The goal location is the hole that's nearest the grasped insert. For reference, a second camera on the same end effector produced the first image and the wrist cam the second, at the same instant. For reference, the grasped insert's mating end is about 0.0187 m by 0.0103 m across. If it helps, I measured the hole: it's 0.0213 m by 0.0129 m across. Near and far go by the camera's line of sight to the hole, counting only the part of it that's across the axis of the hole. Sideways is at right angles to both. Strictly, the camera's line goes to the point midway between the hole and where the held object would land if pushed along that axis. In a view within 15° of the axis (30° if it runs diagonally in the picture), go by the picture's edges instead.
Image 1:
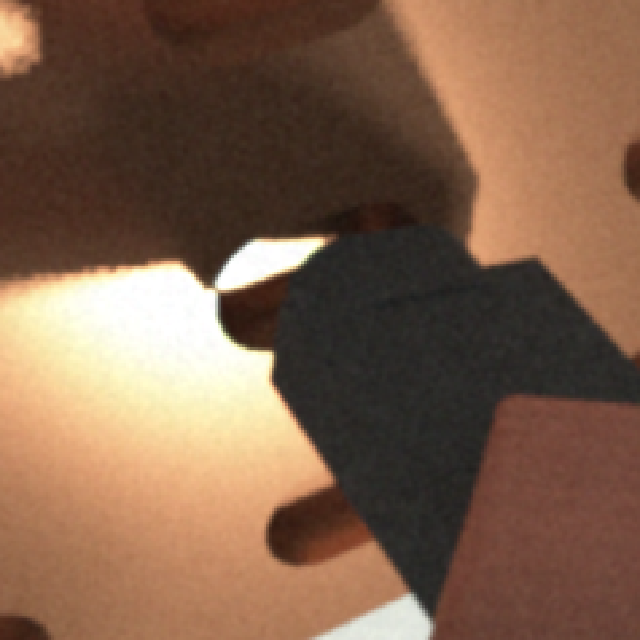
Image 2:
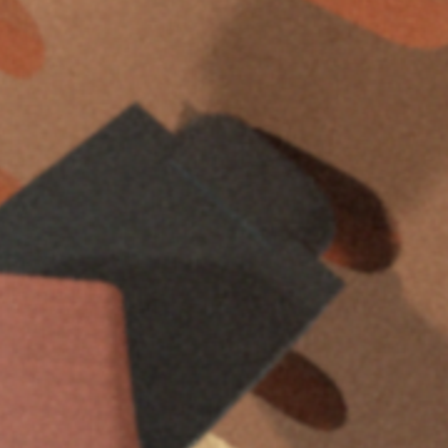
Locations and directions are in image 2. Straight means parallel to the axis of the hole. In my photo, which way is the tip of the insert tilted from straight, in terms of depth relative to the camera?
Away from the camera

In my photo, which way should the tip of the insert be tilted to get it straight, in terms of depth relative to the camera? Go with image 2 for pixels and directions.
Toward the camera

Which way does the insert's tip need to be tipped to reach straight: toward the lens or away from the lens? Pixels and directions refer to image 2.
Toward the lens, by 5°.

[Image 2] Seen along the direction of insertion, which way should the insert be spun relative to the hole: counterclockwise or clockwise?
It should be spun counterclockwise.

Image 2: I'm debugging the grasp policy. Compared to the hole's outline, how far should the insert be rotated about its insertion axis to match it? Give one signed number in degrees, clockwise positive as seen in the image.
-15°

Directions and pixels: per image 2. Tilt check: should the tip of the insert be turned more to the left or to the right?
left

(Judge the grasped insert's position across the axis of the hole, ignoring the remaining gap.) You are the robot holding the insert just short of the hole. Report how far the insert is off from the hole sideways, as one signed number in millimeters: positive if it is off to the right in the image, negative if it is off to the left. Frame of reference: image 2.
-4 mm

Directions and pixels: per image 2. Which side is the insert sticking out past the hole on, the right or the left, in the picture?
left

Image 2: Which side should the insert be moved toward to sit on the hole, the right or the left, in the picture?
right

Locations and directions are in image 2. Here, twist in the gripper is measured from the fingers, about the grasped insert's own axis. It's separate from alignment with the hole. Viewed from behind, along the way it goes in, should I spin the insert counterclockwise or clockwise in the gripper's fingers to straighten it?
counterclockwise

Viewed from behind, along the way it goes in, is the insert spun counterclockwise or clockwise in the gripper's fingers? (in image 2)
clockwise
